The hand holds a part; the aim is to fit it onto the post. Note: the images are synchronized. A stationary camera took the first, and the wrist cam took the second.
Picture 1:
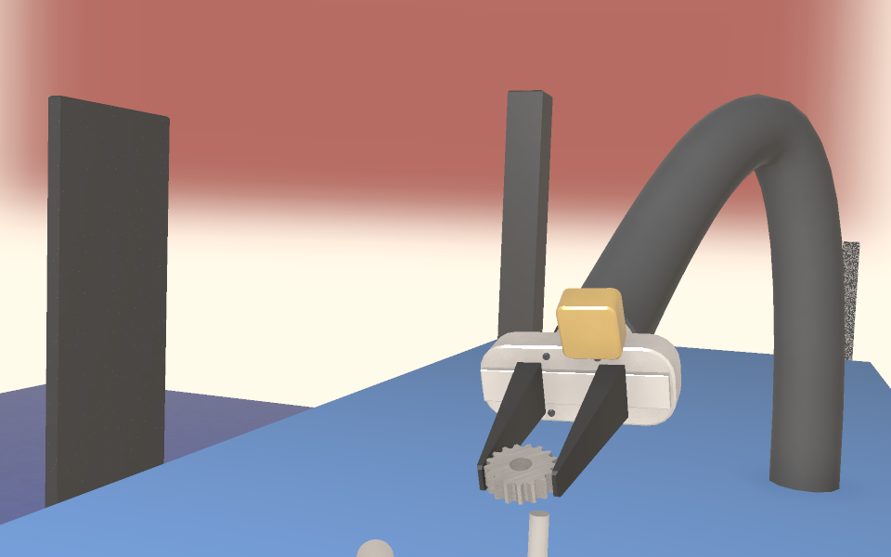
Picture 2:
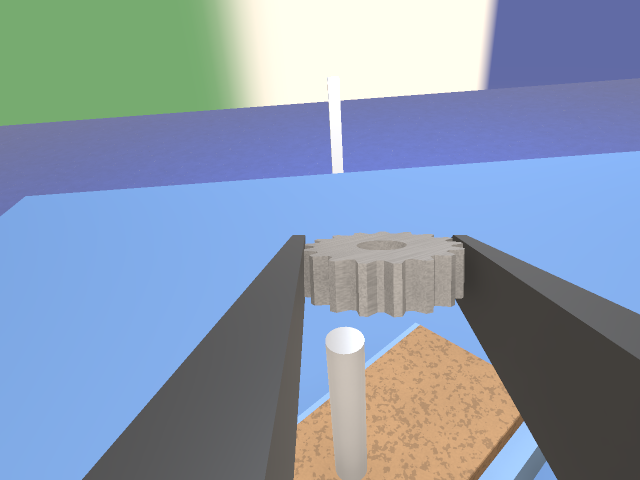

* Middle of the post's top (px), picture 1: (539, 513)
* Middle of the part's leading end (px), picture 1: (522, 482)
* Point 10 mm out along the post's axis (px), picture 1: (540, 495)
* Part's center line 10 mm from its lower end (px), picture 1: (520, 466)
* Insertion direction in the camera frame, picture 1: [-0.04, 1.00, 0.06]
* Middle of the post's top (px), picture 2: (344, 339)
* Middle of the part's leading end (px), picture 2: (382, 289)
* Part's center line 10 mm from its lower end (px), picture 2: (381, 250)
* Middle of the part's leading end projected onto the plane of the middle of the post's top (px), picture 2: (381, 336)
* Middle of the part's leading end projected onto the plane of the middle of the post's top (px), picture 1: (521, 510)
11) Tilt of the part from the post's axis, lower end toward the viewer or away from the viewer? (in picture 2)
Toward
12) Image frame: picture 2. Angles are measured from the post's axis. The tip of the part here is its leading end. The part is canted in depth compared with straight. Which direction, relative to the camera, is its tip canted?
Toward the camera
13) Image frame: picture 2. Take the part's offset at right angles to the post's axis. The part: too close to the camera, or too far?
Too far
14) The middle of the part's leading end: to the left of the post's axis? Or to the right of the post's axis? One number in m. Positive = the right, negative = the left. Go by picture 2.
0.010
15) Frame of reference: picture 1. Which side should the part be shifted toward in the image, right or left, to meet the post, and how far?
Right, 10 mm
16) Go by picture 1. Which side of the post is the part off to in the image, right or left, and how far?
Left, 10 mm
